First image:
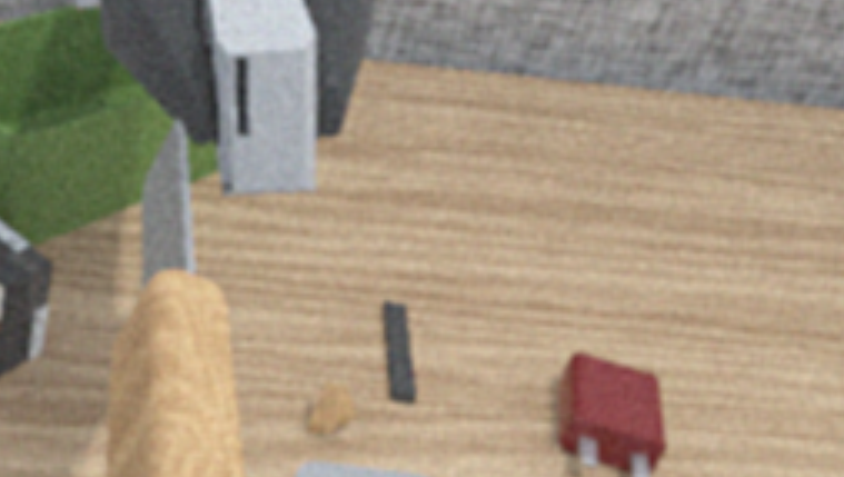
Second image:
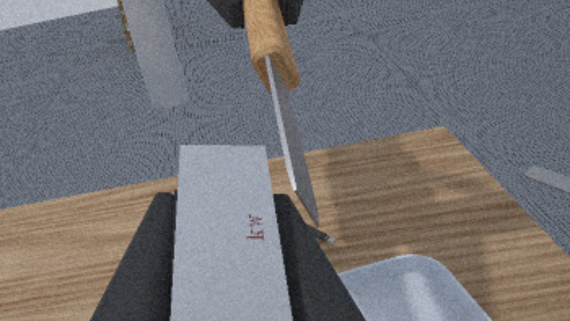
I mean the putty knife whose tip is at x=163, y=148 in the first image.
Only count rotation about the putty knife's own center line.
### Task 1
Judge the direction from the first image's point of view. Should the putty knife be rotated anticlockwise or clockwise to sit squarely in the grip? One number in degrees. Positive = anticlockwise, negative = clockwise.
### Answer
24
